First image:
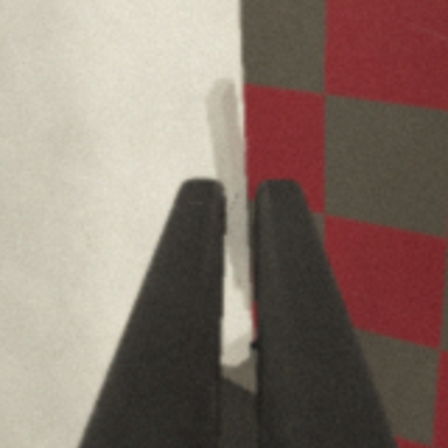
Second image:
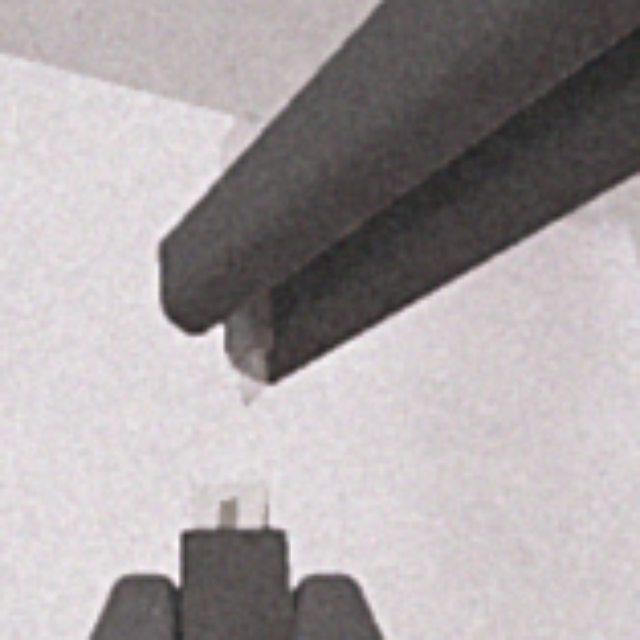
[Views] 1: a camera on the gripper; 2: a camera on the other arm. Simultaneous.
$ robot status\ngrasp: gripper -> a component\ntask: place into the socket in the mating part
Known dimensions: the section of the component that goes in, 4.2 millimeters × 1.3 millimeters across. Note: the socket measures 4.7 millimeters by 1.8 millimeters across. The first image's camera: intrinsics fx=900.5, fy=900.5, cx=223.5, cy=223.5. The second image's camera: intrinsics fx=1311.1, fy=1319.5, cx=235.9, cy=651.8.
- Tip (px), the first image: [250, 302]
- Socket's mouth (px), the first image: [260, 341]
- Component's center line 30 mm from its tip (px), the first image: [224, 118]
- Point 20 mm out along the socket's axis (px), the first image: [258, 227]
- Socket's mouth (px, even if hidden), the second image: [227, 511]
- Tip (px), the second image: [252, 395]
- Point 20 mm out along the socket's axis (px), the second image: [219, 360]
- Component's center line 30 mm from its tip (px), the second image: [242, 158]
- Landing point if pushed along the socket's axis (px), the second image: [258, 480]
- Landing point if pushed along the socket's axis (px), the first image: [252, 362]
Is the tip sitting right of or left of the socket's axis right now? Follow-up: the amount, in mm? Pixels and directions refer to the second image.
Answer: Right, 3.2 mm
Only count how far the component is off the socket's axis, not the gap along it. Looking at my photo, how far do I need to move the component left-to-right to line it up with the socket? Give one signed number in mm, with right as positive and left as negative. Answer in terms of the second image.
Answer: -3.2 mm
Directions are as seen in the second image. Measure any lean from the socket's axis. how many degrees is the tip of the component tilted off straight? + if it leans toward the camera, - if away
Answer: -9°
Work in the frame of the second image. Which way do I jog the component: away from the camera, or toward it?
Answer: away
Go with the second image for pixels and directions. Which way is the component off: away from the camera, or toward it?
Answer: toward
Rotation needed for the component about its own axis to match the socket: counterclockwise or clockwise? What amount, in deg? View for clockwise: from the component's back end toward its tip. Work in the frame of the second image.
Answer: Can't tell exactly from this view: somewhere between 35 degrees clockwise and 5 degrees clockwise. I'd look again from closer, or from another side.
